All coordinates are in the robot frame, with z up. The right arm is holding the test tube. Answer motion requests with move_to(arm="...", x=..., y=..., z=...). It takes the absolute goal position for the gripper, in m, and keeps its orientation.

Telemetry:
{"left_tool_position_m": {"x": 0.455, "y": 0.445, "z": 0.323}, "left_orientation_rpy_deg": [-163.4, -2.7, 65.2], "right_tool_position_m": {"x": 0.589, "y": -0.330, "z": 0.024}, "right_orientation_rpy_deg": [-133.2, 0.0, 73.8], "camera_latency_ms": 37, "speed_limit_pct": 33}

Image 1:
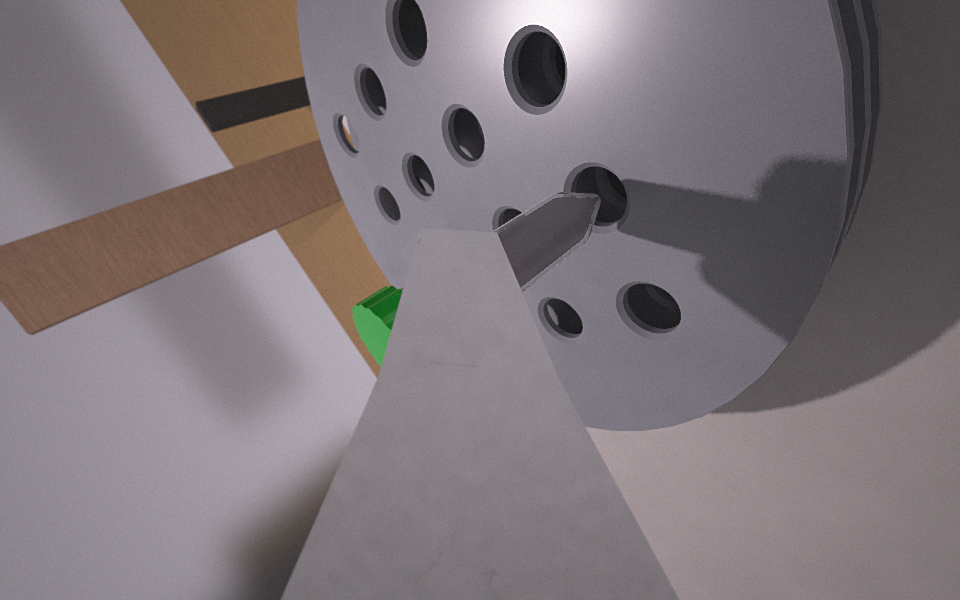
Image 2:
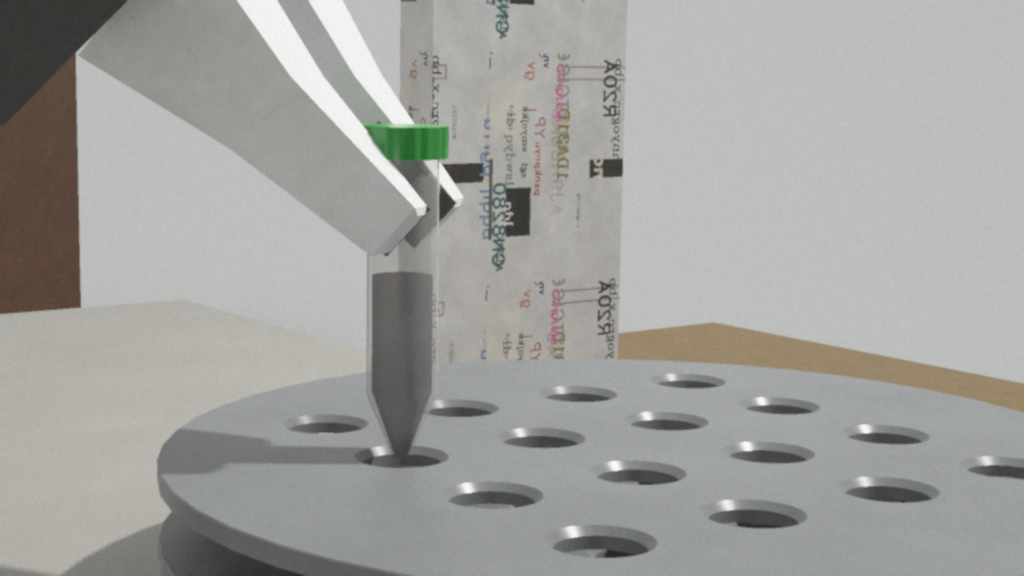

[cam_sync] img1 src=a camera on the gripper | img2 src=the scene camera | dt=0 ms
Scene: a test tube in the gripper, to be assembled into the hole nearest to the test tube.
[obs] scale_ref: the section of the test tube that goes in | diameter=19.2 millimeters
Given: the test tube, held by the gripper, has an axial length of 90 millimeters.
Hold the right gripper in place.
move_to(arm="right", x=0.589, y=-0.330, z=0.024)
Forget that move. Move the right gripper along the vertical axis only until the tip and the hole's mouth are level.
move_to(arm="right", x=0.589, y=-0.330, z=0.024)
